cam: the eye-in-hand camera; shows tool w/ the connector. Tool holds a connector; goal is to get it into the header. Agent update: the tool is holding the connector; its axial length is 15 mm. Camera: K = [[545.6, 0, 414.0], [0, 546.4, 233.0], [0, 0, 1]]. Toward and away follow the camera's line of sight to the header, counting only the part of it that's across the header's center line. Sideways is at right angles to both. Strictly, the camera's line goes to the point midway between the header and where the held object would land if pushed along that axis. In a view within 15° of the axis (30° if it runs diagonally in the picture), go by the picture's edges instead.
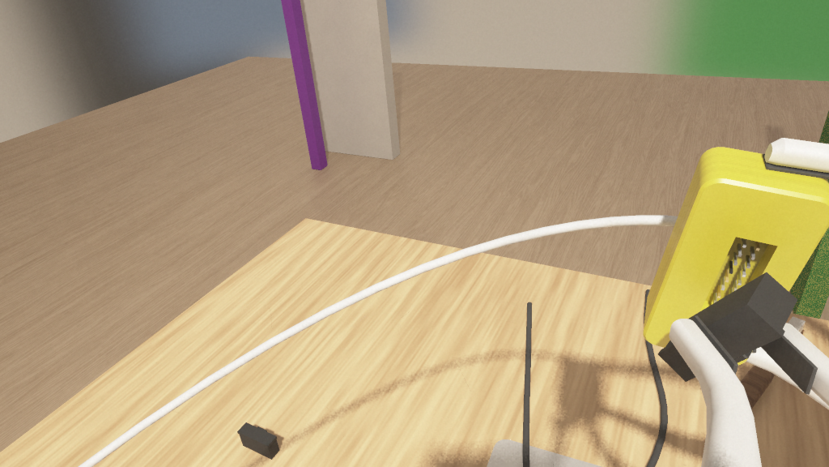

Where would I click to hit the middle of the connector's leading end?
(736,310)

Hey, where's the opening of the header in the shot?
(735,282)

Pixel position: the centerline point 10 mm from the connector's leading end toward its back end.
(721,333)

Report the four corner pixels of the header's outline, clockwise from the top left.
(735,236), (777,246), (735,323), (698,313)

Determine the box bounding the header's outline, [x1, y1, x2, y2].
[698, 236, 777, 323]

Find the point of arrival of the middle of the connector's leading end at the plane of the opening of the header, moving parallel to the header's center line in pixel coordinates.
(734,282)

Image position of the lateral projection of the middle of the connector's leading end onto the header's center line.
(737,311)

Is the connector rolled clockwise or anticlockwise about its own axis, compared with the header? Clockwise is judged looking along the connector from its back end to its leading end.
clockwise

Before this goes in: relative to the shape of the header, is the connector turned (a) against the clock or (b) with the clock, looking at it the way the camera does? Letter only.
b

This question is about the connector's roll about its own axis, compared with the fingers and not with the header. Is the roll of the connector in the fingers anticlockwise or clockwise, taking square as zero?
clockwise

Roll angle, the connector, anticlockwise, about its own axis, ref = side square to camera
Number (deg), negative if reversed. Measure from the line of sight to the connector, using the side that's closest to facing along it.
-22

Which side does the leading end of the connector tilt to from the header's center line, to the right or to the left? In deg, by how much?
right, 18°

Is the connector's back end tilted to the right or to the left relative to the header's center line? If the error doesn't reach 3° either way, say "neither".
left

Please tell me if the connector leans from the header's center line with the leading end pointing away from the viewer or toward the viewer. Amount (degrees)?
away, 9°

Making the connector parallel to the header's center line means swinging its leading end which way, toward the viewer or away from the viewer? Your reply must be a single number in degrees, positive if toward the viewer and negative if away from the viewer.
9
